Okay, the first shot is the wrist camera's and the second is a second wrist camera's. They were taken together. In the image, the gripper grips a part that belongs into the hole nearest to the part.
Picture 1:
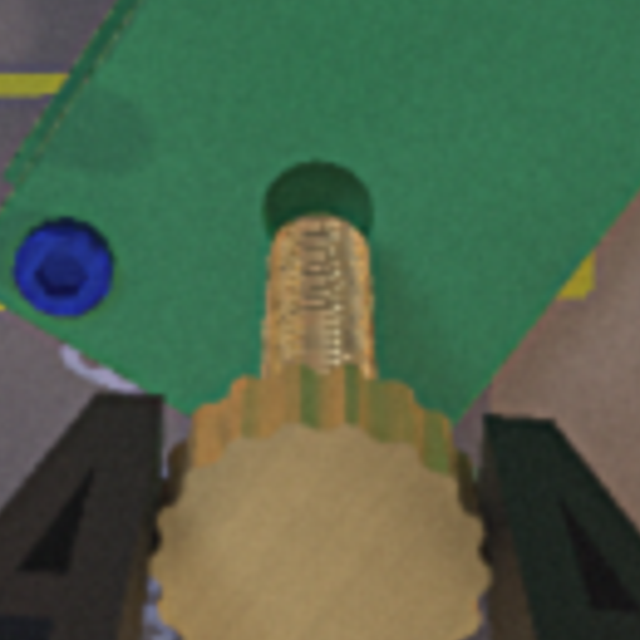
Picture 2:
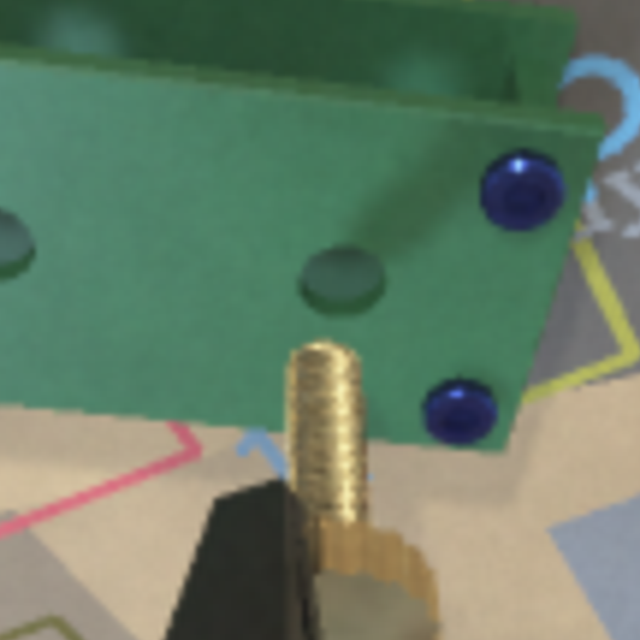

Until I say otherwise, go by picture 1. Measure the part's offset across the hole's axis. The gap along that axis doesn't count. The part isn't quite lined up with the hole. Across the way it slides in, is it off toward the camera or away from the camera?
toward

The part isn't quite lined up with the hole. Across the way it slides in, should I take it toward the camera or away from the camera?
away
